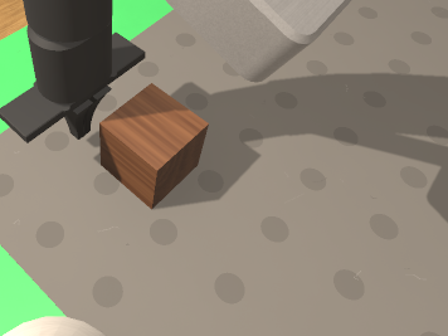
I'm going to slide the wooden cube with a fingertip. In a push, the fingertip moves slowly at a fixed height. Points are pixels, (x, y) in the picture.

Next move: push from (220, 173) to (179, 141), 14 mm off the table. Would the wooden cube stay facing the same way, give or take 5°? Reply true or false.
false
